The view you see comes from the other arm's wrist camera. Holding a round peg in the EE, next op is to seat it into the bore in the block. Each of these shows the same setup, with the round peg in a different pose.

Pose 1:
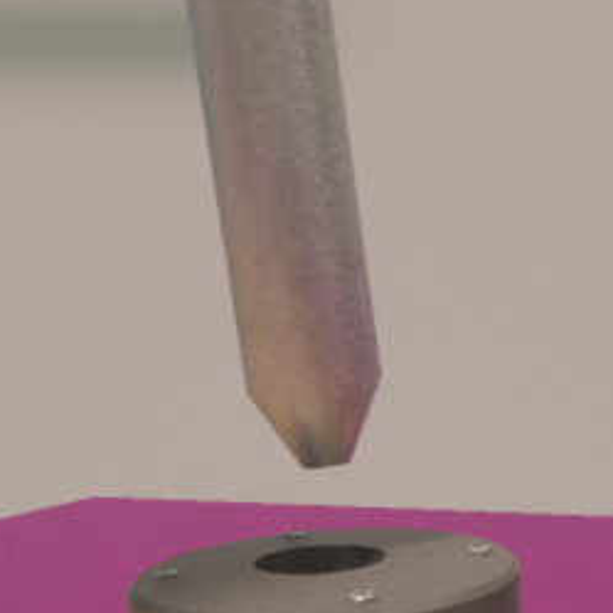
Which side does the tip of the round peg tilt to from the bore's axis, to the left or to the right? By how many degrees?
4.4 degrees right
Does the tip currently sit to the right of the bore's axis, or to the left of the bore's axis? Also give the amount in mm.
3 mm right
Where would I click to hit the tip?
[326, 465]
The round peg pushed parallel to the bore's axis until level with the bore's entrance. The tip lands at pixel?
[333, 560]
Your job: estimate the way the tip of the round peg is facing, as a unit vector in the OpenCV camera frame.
[0.14, 0.98, 0.16]

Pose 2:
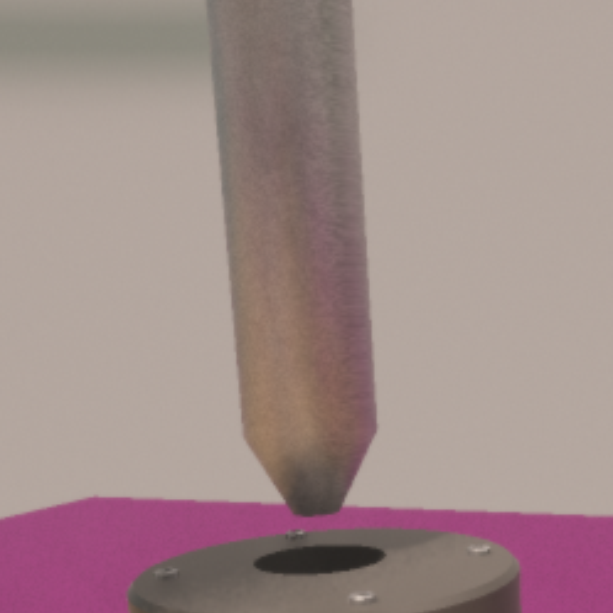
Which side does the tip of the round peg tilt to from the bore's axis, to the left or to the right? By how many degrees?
0.0 degrees
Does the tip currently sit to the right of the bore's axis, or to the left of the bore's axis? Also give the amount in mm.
0 mm
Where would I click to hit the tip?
[316, 512]
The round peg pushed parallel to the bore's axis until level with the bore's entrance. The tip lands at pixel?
[319, 558]
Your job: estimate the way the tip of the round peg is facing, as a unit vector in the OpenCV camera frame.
[0.06, 0.97, 0.22]

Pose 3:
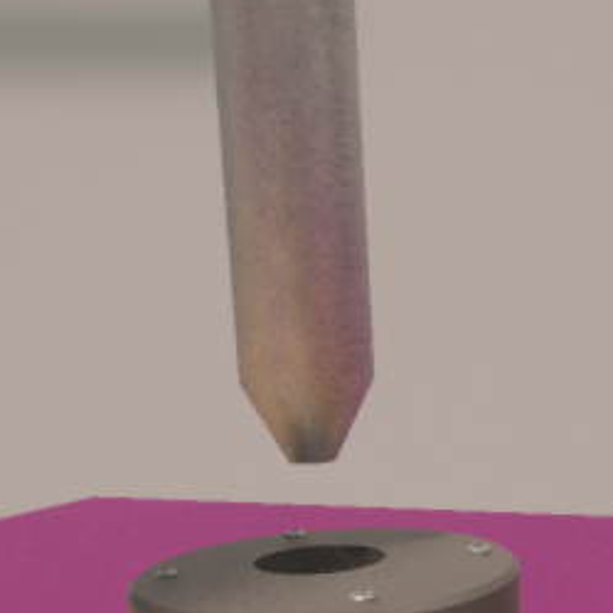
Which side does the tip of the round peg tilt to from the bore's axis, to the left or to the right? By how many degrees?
0.4 degrees left
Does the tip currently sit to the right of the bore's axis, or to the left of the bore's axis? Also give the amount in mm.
0 mm
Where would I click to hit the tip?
[312, 461]
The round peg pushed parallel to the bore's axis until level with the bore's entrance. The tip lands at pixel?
[319, 558]
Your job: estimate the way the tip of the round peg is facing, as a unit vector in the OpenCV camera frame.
[0.05, 0.98, 0.21]
